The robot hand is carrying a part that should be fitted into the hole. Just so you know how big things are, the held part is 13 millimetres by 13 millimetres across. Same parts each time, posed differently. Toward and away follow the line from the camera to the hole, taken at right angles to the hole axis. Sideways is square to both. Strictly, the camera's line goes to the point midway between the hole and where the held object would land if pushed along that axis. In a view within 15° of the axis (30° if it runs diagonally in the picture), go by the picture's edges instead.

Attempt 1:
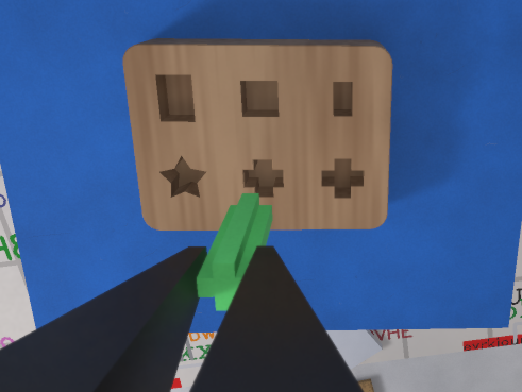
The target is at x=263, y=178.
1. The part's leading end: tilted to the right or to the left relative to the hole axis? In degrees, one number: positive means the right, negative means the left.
0

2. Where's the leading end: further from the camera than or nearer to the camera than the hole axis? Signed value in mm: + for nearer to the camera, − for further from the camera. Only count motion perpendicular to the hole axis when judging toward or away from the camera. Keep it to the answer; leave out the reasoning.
0.0

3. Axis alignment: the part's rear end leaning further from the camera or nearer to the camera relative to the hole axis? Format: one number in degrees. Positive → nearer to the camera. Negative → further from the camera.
0

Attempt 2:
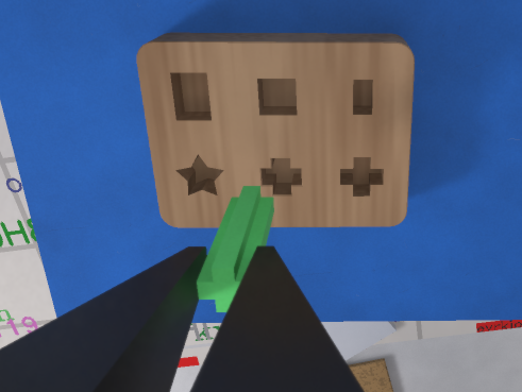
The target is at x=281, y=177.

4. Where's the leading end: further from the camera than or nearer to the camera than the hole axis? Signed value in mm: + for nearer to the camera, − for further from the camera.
0.7

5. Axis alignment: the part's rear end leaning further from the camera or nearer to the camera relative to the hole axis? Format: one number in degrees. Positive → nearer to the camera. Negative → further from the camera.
-1

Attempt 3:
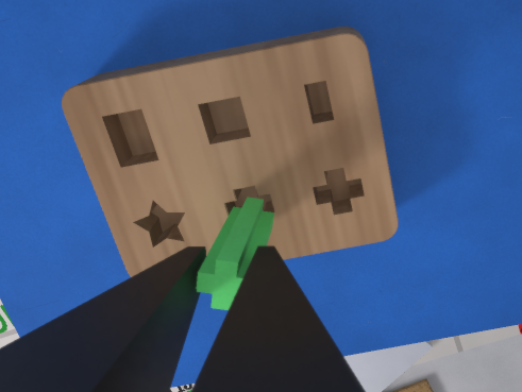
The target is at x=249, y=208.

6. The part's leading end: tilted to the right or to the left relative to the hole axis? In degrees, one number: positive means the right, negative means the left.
2

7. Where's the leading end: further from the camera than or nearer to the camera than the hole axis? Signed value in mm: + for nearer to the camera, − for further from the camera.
-0.7

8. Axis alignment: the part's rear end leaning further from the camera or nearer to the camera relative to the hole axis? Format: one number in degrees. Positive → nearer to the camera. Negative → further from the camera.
4

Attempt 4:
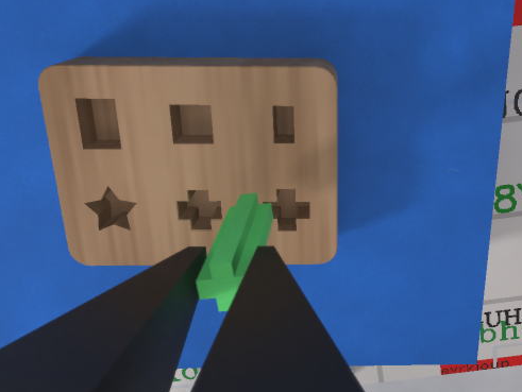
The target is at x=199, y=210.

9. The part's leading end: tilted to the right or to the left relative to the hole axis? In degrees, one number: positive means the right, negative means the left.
0

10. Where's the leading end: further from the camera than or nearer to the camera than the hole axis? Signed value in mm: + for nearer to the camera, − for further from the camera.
12.5

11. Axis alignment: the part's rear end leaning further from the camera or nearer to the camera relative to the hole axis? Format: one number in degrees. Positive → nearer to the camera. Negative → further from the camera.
0

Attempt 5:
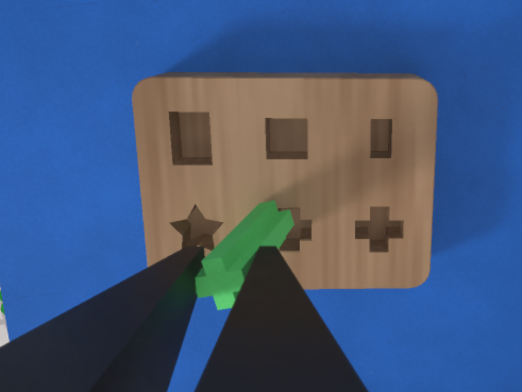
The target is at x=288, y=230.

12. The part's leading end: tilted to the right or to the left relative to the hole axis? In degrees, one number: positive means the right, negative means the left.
10

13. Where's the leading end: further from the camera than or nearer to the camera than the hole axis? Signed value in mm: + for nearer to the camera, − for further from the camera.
2.4
